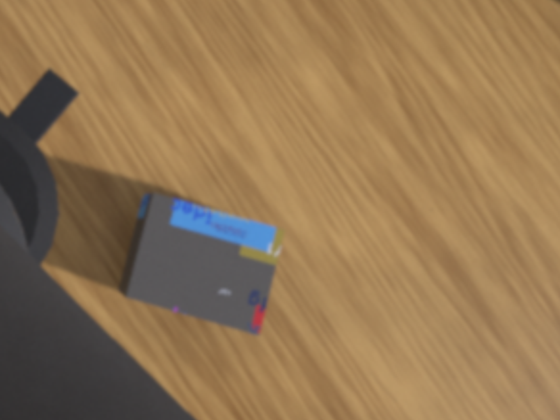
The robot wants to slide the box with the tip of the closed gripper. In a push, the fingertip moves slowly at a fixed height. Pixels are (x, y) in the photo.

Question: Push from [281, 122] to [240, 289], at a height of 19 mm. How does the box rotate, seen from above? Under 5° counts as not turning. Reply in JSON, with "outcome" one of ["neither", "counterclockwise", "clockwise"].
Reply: {"outcome": "clockwise"}
